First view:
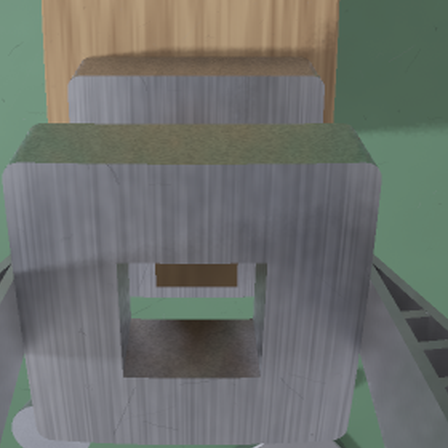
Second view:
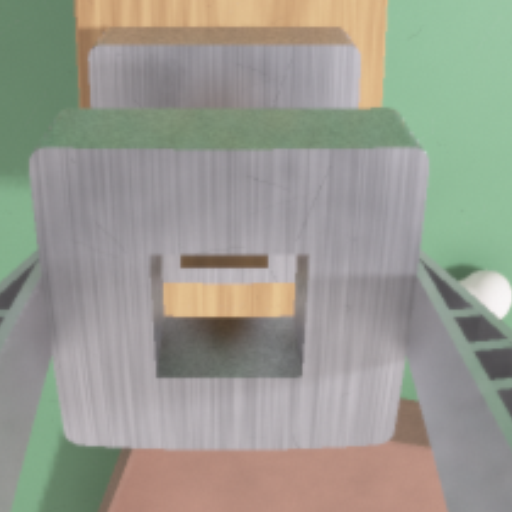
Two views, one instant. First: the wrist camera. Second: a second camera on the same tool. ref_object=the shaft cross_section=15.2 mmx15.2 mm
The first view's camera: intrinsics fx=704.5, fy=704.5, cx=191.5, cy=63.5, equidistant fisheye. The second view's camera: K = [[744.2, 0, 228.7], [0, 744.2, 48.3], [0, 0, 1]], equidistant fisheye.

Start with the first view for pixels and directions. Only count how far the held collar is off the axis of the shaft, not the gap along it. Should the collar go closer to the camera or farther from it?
Farther
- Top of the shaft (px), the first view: (196, 252)
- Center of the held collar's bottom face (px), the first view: (192, 268)
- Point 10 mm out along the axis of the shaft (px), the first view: (197, 281)
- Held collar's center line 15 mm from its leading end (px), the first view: (191, 318)
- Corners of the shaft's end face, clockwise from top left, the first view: (154, 215), (239, 215), (237, 286), (155, 287)
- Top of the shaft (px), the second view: (224, 230)
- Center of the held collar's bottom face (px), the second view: (229, 262)
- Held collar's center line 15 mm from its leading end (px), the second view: (229, 314)
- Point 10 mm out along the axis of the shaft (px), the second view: (223, 260)
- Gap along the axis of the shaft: 8.1 mm
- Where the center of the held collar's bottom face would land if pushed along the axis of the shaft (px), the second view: (229, 238)
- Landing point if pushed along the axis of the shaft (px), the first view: (192, 245)
